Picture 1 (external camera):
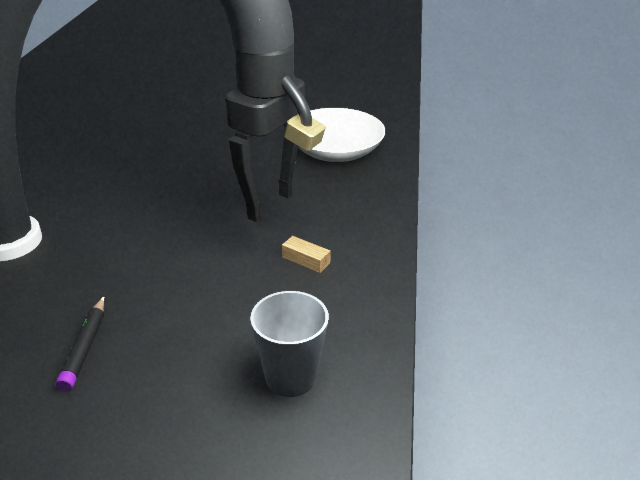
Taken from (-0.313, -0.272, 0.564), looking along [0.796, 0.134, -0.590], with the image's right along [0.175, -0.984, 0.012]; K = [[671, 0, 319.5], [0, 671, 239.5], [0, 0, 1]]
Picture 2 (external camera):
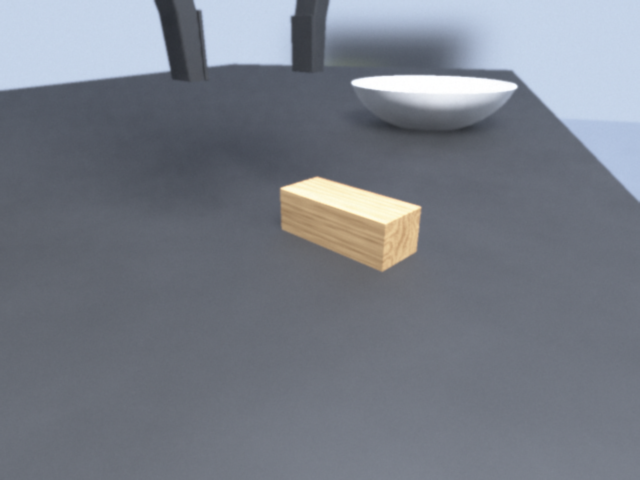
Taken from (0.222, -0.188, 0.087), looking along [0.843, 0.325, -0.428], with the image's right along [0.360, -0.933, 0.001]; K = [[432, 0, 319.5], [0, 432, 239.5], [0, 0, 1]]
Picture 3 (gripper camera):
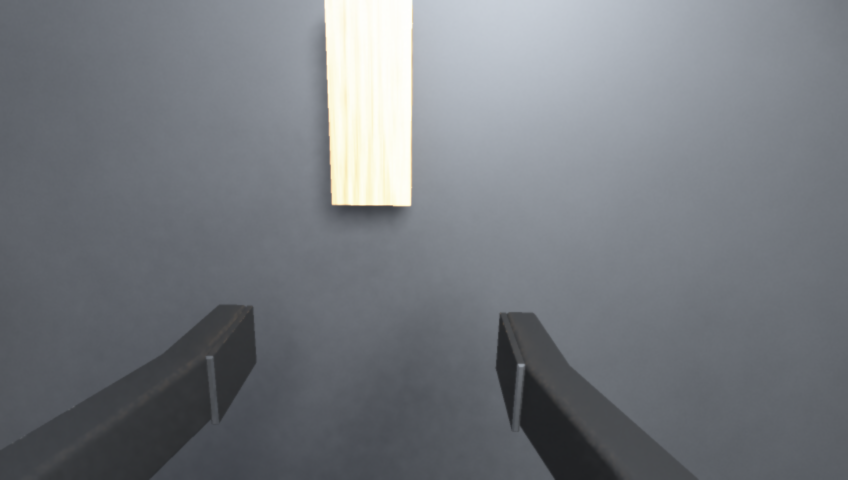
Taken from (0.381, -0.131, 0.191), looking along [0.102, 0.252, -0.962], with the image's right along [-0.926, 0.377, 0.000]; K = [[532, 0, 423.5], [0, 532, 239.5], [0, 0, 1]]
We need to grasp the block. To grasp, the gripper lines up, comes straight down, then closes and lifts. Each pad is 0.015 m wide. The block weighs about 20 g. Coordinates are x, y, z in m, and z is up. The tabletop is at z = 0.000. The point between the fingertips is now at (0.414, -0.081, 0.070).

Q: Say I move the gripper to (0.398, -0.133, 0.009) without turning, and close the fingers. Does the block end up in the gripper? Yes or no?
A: Yes
